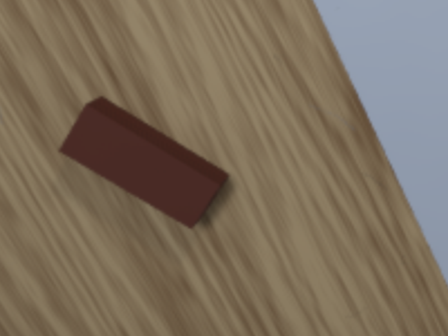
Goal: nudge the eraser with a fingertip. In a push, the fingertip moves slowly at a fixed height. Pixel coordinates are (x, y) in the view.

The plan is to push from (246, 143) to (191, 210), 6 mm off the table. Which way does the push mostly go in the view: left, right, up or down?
down

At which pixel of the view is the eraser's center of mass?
(146, 163)

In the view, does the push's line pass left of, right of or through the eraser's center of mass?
Right of it

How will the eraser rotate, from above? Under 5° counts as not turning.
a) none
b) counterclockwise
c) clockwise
c
